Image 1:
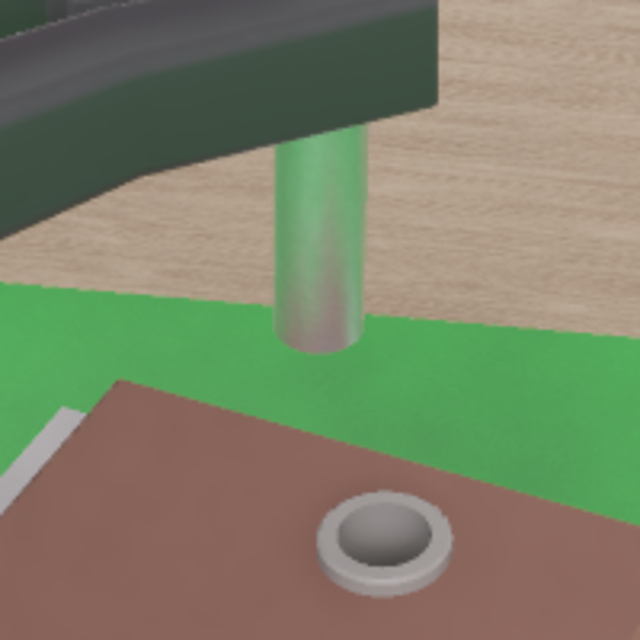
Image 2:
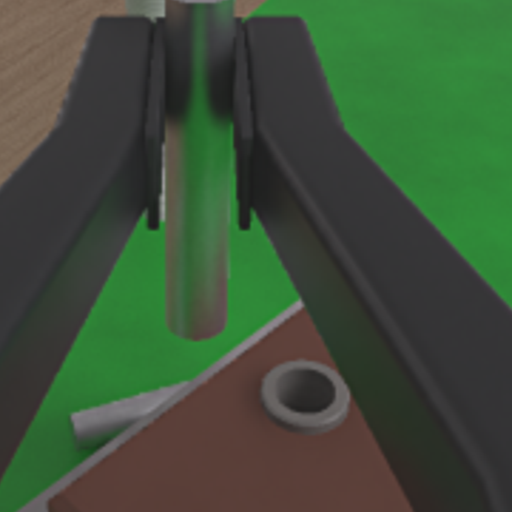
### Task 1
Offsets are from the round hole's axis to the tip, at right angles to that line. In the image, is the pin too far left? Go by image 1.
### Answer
Yes

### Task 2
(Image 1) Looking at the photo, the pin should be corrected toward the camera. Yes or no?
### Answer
Yes

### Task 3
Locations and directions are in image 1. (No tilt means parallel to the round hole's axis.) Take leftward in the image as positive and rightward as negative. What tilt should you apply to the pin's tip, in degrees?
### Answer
-1.6°
